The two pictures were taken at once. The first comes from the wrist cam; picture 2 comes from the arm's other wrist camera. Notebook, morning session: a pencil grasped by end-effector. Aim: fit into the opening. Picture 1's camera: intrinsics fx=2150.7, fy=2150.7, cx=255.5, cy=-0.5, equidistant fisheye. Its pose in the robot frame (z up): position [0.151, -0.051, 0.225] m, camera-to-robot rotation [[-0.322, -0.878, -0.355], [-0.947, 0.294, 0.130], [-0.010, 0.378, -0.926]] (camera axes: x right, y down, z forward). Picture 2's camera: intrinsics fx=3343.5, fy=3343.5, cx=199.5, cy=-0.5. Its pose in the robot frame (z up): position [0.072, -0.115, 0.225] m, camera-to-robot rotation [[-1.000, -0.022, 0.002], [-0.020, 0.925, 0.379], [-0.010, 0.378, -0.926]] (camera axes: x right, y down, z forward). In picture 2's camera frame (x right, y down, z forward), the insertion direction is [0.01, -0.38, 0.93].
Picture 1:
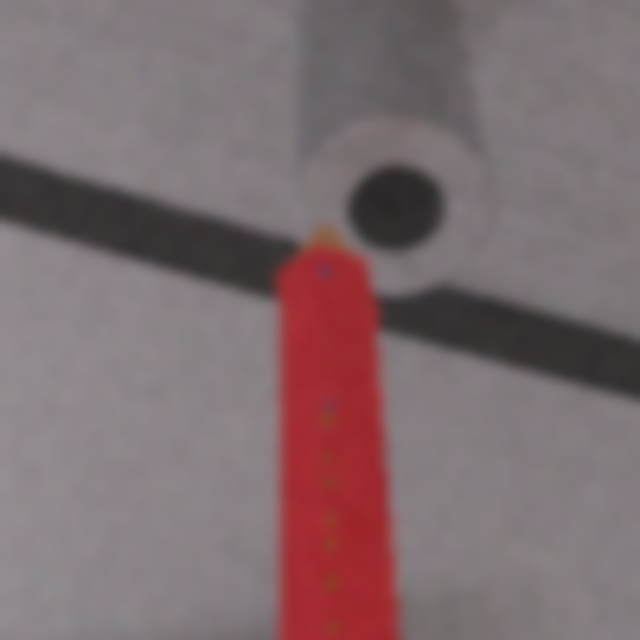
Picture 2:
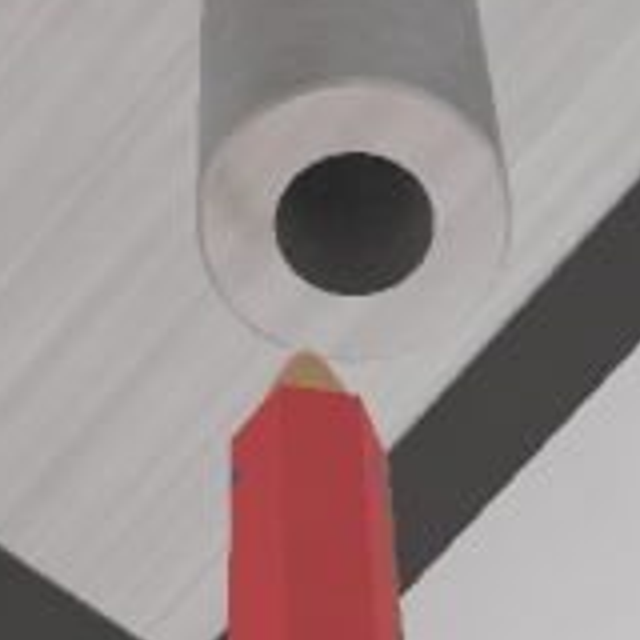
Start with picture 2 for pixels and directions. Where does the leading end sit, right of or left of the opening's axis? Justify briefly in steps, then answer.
Leading end at [304, 348], opening at [354, 224]
Gap along the axis ≈ 3.7 mm
Pushed straight in, it lands at [303, 317]
Its miss has a component of 56.0 px left
Scale that way ≈ 17.76 px/mm
Offset = 56.0 / 17.76 = 3.2 mm
So: Left
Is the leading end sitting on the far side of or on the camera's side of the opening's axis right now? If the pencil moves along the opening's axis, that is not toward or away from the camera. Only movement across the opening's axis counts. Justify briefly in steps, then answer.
Picture 2: leading end at [304, 348], opening at [354, 224]
Picture 1: leading end at [324, 222], opening at [396, 209]
Let g be the gap along the axis, d the offset away from picture 2's camera, and s the offset to the right in picture 2
s ≈ -3.2 mm
In picture 2 it looks 6.6 mm out along the axis: 0.44 g + 0.9 d + 0.02 s = 6.6
In picture 1 it looks -6.3 mm across the axis (right is positive): -0.96 d + 0.29 s = -6.3
Solving: g = 3.7 mm, d = 5.6 mm
So: Far side
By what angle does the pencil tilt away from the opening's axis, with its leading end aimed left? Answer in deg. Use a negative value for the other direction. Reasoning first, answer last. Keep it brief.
Leading end at [304, 348]
20 mm back along its center line: [312, 537]
If it were straight, that would be at [312, 537]
The difference has a component of 0.0 px left
At about 19.96 px/mm, that's 0.0 / 19.96 = 0.0 mm
Its back end leans asin(0.0 / 20) = 0° that way
So: 0
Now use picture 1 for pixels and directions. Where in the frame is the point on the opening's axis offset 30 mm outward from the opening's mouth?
[415, 391]
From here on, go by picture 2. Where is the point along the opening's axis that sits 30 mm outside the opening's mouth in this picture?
[375, 502]
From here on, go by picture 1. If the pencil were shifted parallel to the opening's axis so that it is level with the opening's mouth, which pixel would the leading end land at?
[323, 202]
